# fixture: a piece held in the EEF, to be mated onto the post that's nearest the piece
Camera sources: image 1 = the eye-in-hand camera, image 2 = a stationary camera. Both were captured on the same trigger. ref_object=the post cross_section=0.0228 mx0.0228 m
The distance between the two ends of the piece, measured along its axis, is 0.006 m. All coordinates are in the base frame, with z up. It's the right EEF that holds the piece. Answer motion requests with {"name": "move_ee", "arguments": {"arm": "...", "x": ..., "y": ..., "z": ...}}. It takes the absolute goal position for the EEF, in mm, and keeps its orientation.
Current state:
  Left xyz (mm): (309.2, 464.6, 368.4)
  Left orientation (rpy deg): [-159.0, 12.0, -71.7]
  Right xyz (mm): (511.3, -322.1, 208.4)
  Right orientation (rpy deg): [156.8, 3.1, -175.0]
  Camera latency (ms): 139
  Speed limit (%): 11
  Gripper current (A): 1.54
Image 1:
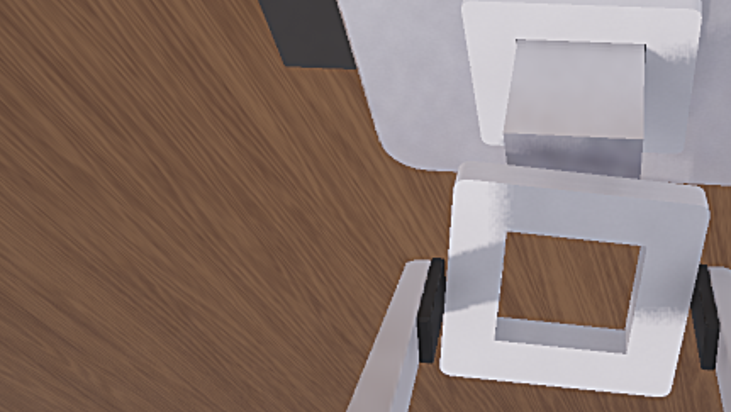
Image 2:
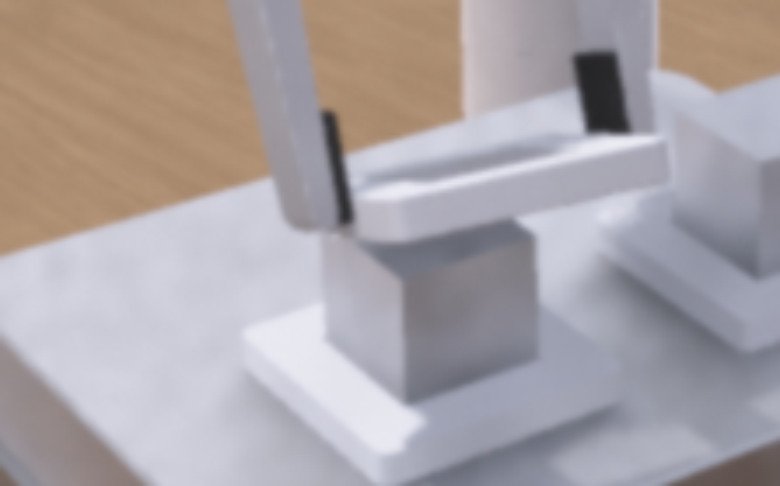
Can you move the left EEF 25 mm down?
{"name": "move_ee", "arguments": {"arm": "left", "x": 309.2, "y": 464.6, "z": 343.4}}
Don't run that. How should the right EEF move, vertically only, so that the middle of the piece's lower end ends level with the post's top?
{"name": "move_ee", "arguments": {"arm": "right", "x": 511.3, "y": -322.1, "z": 198.3}}
